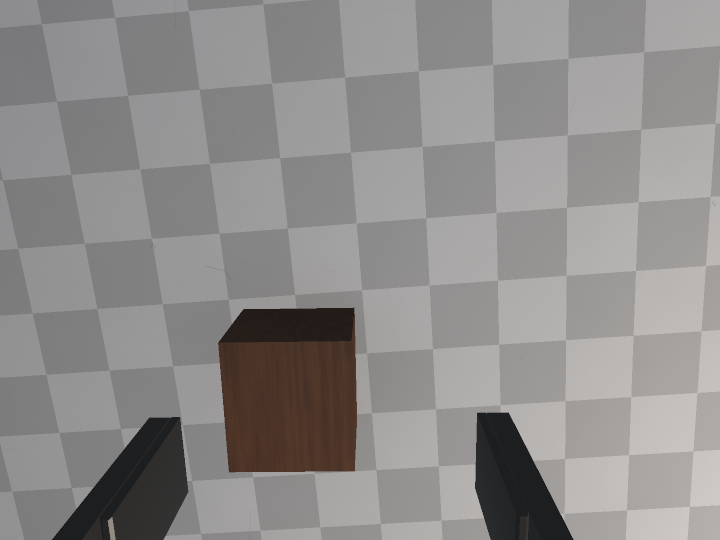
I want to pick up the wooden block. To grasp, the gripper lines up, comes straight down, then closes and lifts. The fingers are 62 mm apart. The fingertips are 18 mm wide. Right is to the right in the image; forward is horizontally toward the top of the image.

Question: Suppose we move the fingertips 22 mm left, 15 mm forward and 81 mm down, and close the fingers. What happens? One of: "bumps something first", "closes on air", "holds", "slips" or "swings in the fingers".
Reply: closes on air
